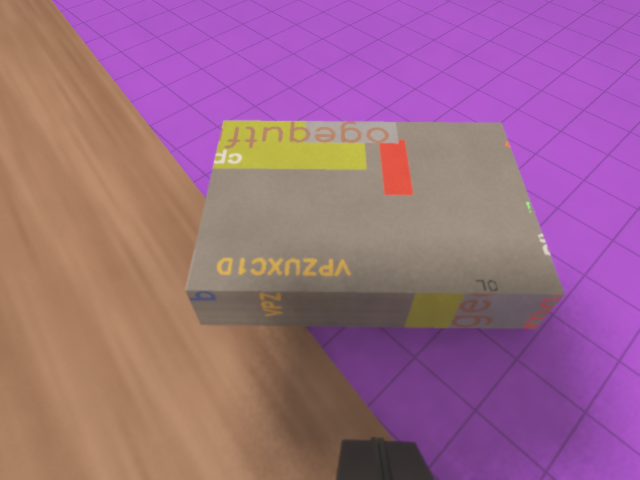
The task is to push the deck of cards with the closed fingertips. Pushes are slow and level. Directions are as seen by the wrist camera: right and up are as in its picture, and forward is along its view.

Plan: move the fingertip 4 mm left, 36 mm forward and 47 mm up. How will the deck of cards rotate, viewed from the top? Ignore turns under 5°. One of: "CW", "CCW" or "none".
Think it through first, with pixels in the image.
The push goes from [376, 455] to [342, 216].
In the image, it goes mostly up.
The center of mass is at [364, 214]. Projected to the push's height, it's at [365, 209].
The push's line passes left of the center of mass.
Pushing up, left of the center of mass, turns it clockwise.
Answer: CW

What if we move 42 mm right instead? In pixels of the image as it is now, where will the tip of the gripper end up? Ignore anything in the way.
[599, 455]
